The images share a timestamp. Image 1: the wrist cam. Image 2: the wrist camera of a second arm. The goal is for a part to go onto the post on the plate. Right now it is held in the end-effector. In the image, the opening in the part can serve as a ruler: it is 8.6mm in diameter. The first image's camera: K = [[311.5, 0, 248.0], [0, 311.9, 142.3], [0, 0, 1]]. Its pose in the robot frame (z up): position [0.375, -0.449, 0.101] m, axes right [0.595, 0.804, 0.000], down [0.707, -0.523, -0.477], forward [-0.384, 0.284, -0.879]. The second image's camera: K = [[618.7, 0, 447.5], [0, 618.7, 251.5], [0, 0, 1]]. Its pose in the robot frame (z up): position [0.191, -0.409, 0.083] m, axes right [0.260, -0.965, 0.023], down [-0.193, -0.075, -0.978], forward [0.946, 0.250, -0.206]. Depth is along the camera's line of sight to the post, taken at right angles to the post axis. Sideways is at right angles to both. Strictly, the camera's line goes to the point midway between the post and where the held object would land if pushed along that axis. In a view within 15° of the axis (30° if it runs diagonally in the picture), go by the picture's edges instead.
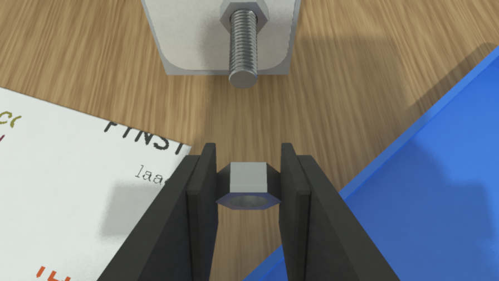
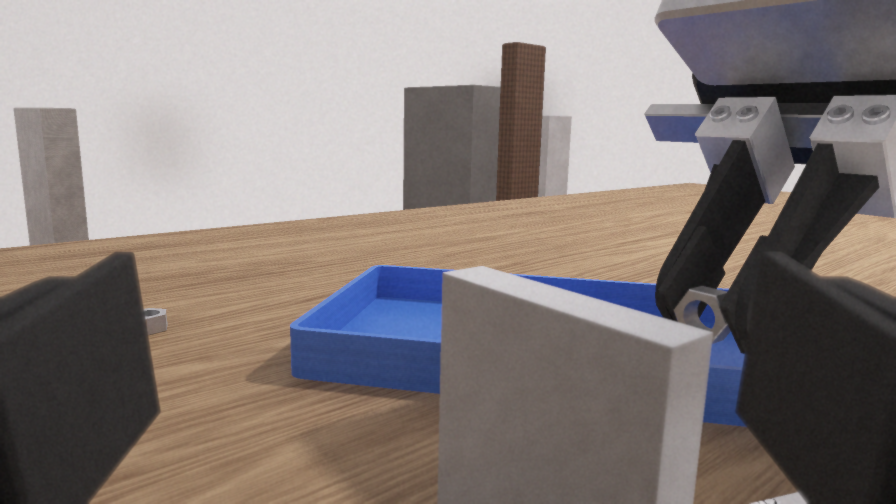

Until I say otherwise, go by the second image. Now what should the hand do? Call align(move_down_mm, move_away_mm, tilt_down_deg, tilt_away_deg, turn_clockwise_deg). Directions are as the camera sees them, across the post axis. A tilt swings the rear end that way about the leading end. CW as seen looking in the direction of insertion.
align(0.6, -1.2, -1, 0, 0)
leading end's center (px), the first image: (248, 172)
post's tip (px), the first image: (243, 80)
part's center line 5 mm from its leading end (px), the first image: (248, 193)
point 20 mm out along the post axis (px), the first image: (242, 146)
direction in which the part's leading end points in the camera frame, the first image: [0.00, -0.89, 0.46]
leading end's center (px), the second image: (698, 316)
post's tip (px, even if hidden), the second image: (641, 338)
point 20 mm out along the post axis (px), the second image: (689, 322)
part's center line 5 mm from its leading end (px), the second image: (709, 313)
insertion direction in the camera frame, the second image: [-0.78, 0.11, -0.61]
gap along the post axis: 26.6 mm
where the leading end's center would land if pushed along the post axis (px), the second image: (636, 337)
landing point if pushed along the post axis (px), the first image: (248, 80)
